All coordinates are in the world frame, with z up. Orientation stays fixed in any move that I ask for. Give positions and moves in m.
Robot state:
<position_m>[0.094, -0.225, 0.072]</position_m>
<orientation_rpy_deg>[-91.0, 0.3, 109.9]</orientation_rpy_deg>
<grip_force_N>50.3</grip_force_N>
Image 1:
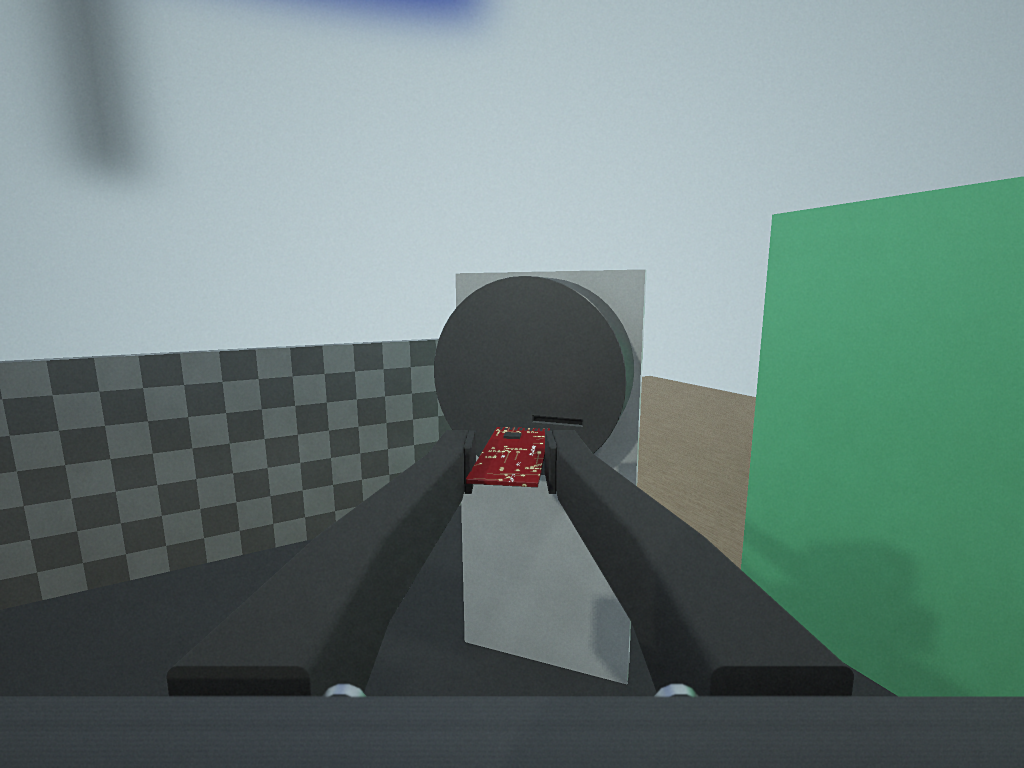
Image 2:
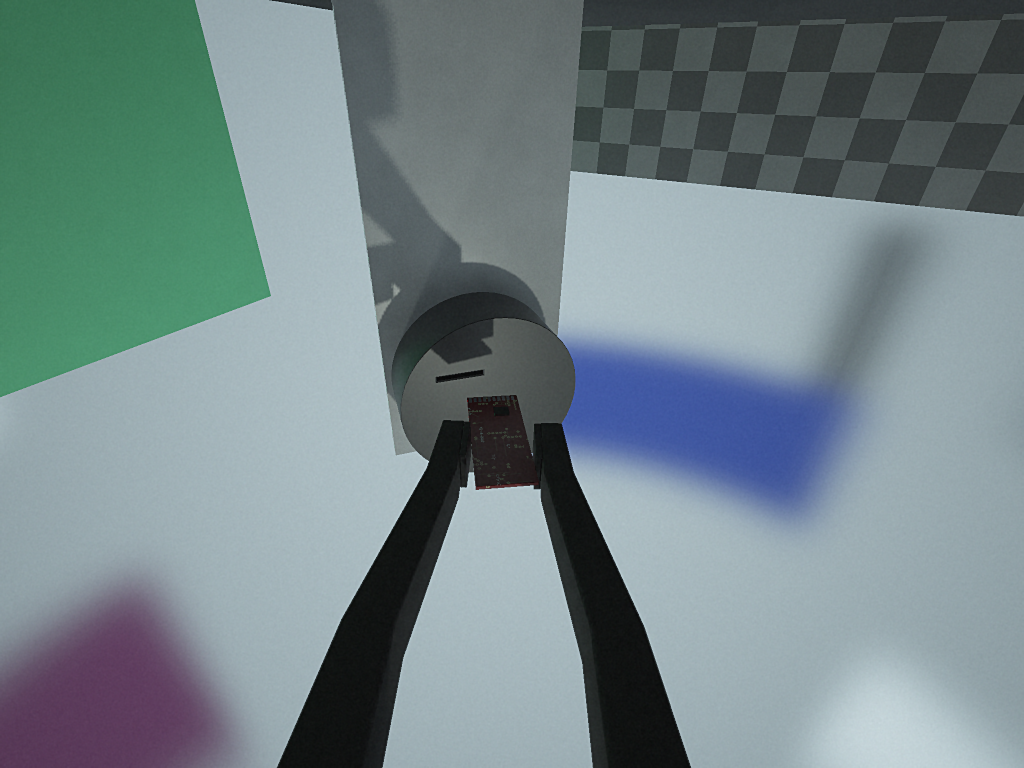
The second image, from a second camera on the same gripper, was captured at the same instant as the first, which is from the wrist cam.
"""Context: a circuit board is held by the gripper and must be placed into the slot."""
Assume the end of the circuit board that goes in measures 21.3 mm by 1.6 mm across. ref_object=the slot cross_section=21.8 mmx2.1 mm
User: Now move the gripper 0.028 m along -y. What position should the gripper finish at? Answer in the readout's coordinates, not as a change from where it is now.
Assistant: [0.094, -0.253, 0.072]
